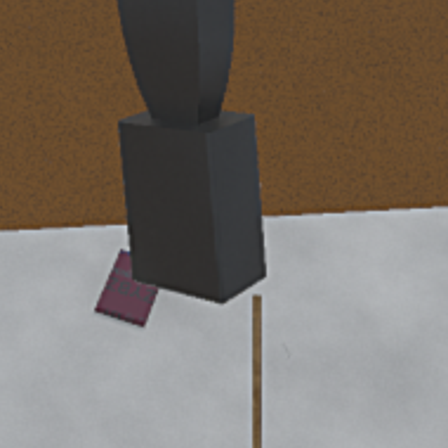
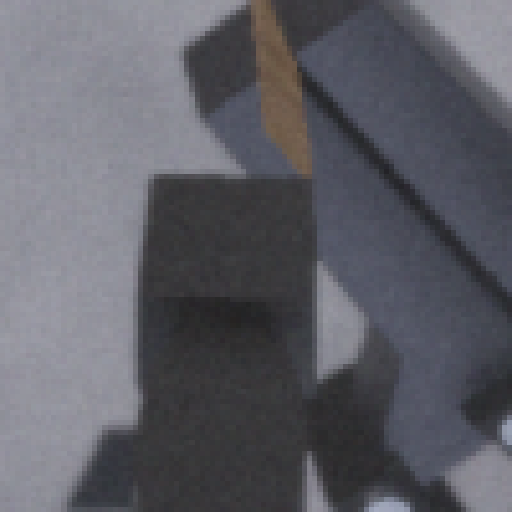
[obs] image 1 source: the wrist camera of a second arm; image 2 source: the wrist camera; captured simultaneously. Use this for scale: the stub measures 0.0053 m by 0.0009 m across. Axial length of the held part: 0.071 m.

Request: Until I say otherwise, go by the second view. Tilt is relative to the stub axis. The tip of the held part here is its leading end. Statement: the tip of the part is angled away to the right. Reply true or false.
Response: true

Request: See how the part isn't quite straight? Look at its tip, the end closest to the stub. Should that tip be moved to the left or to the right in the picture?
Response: Left

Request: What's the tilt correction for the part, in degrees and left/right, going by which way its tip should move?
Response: 3.3° left

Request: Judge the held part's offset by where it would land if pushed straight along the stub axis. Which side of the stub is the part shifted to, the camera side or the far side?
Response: The far side, 3.5 mm.

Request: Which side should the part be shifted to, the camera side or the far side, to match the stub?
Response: The camera side, 3.5 mm.

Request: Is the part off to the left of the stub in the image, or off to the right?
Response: It's off to the left.

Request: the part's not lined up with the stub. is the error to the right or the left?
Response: to the left

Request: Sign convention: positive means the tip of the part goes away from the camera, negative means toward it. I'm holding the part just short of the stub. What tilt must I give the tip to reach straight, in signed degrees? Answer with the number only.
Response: 2.7

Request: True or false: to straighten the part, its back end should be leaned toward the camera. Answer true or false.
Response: true

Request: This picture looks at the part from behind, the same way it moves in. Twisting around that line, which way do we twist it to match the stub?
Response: Clockwise.
